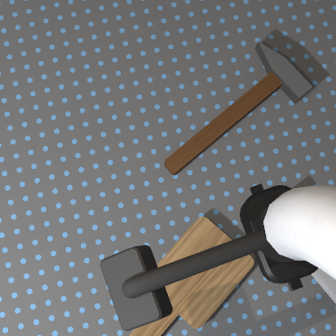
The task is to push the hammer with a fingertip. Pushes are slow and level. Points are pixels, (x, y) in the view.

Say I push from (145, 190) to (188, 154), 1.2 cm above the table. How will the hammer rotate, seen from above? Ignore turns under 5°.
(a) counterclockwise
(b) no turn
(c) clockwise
b
